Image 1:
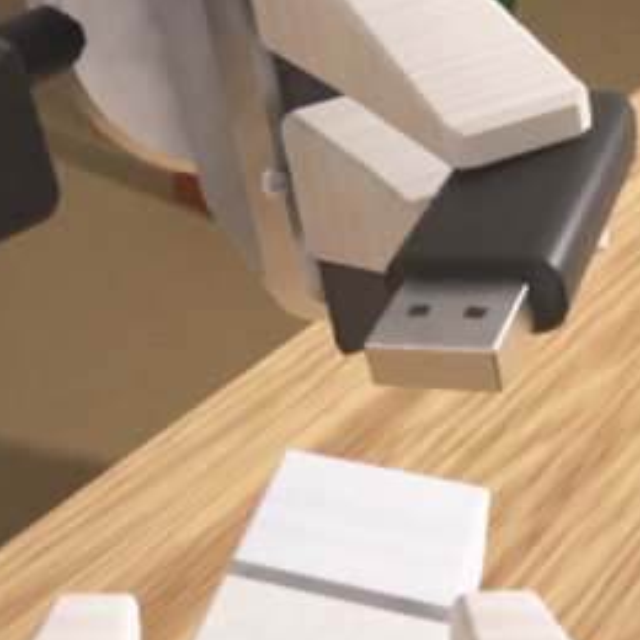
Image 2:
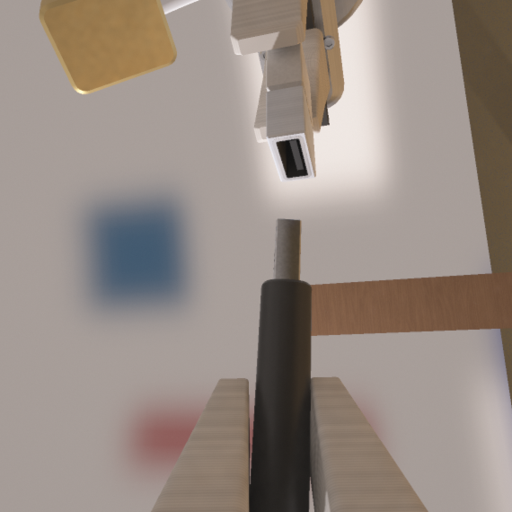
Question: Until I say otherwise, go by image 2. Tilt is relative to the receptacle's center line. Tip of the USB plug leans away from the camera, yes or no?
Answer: No
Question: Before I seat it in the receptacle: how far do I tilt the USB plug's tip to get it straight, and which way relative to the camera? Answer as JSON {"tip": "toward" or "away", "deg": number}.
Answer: {"tip": "away", "deg": 7.8}
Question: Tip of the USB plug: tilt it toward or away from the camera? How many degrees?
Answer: Away, 7.8°
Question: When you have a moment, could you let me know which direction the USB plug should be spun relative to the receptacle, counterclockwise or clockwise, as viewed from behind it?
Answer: Counterclockwise
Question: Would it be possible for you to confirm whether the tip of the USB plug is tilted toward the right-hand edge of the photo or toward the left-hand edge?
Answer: It is tilted toward the right-hand edge.
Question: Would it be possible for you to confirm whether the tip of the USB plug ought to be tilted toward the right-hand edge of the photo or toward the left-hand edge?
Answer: It ought to be tilted toward the left-hand edge.
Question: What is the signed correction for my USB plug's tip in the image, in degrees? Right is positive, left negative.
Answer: -3.3°
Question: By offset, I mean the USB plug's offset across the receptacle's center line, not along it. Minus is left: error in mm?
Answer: -1.5 mm
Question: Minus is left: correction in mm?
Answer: 1.5 mm
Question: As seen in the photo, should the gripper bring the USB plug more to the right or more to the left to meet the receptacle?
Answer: It should bring it more to the right.
